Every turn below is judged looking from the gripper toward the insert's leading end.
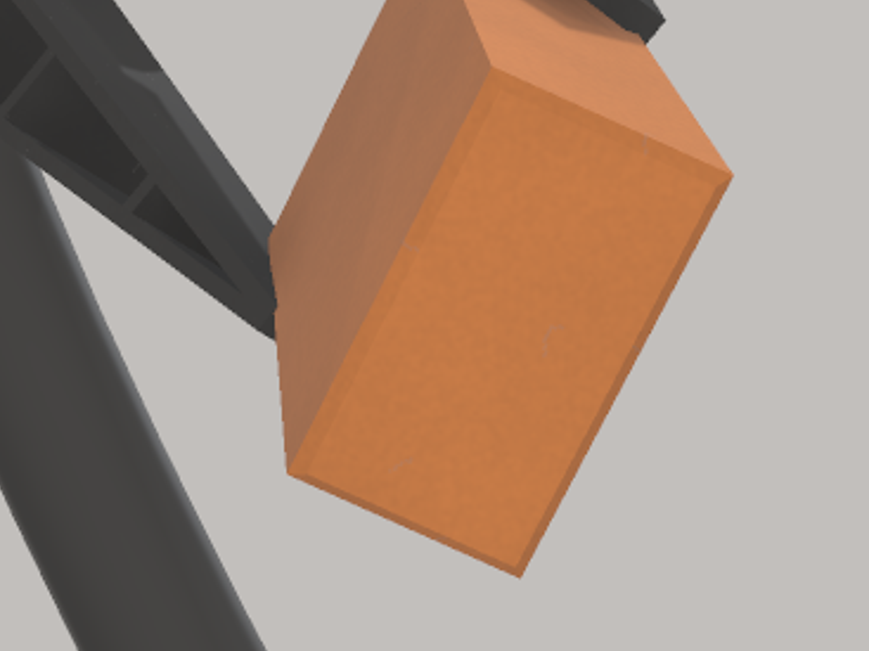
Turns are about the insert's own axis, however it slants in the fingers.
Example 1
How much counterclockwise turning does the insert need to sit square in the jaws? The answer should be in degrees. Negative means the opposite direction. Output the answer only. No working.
14.3
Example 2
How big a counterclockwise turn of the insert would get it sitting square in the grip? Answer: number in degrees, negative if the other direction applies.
14.3
